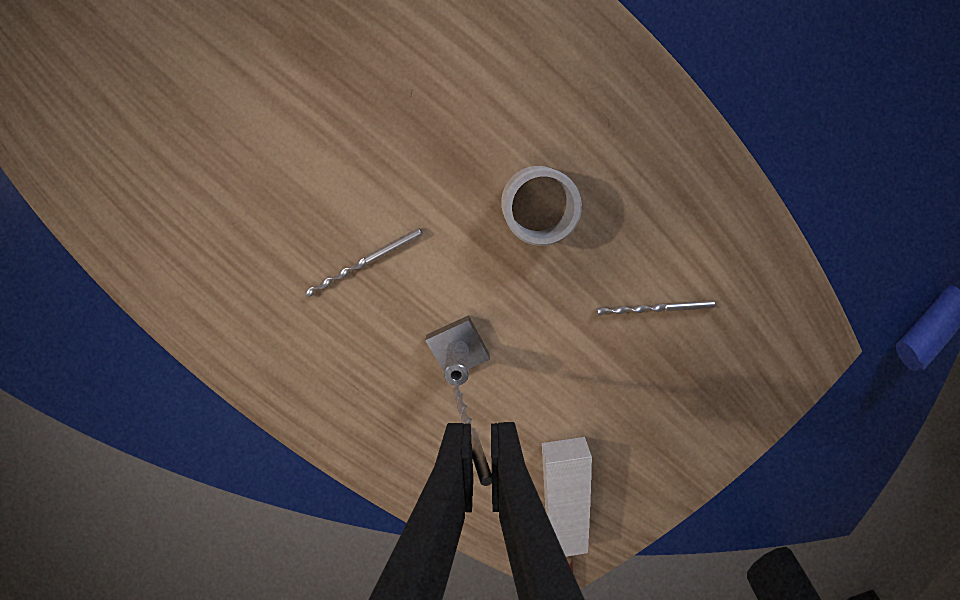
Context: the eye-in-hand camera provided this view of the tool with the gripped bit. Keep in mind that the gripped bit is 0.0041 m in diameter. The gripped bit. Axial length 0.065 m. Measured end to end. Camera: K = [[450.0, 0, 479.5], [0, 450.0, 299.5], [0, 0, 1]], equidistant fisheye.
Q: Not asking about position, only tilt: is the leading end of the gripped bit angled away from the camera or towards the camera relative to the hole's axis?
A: away
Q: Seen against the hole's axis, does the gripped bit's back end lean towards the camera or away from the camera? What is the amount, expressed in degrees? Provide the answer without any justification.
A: towards, 5°
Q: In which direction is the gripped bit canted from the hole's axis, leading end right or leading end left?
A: left
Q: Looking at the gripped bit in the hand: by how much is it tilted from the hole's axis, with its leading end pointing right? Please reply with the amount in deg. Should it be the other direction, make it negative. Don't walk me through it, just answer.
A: -10
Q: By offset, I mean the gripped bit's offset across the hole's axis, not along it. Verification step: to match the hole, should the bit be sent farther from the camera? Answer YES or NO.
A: NO
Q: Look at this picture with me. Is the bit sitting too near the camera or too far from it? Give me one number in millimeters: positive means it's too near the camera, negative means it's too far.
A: -3.8 mm
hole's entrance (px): (456, 375)
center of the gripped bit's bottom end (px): (456, 387)
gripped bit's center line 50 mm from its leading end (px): (477, 454)
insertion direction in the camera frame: [-0.02, -0.35, 0.94]
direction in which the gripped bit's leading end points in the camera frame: [-0.19, -0.27, 0.95]
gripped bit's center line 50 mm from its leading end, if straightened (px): (451, 465)
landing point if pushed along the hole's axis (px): (456, 383)
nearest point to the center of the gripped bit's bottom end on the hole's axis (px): (456, 379)
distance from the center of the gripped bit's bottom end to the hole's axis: 3.8 mm
